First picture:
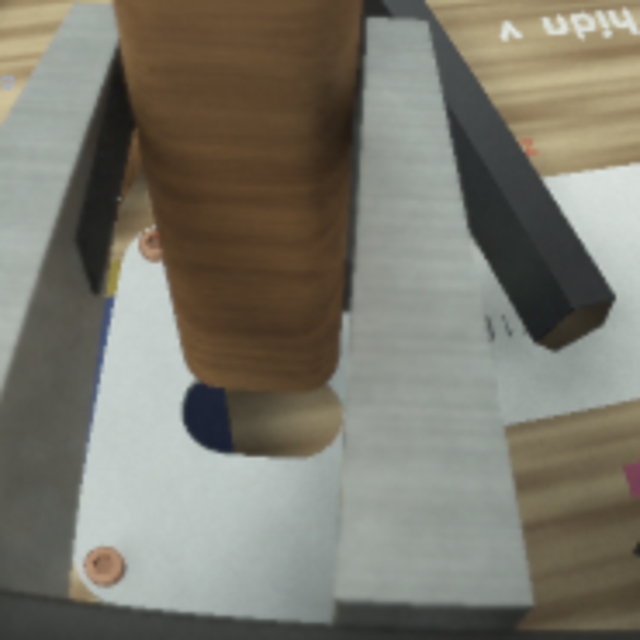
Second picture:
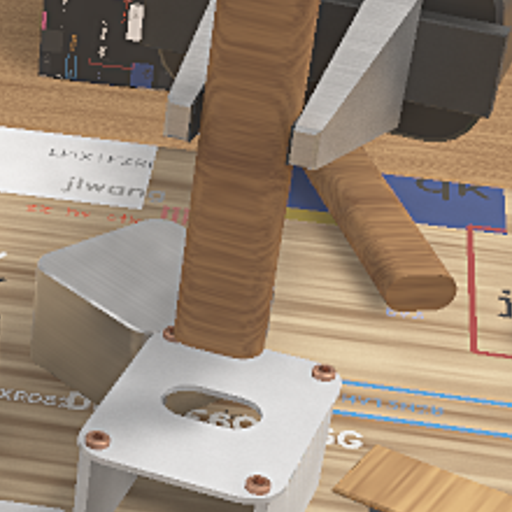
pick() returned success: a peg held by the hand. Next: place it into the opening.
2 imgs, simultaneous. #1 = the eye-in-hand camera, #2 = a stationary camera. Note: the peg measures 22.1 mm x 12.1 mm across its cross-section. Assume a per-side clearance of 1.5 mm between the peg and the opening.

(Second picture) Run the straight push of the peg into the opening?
Yes. It's lined up and straight, so guide it straight in.
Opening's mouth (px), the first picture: (262, 411)
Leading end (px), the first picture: (261, 351)
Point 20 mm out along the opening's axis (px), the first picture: (256, 354)
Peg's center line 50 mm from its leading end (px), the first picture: (244, 131)
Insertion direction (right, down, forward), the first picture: [-0.02, 0.63, 0.78]
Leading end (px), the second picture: (218, 340)
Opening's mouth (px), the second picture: (211, 406)
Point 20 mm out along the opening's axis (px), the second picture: (222, 335)
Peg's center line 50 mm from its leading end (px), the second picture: (246, 147)
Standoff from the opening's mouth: 19.0 mm
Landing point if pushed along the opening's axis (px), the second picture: (208, 408)
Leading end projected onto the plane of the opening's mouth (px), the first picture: (265, 405)
